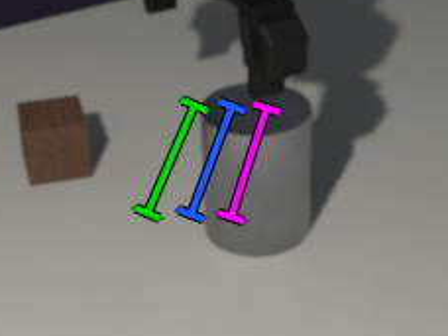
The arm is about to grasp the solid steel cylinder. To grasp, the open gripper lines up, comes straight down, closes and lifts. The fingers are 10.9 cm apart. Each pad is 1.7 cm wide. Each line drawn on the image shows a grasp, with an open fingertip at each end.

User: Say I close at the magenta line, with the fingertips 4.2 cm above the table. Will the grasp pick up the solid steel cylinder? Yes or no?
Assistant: Yes
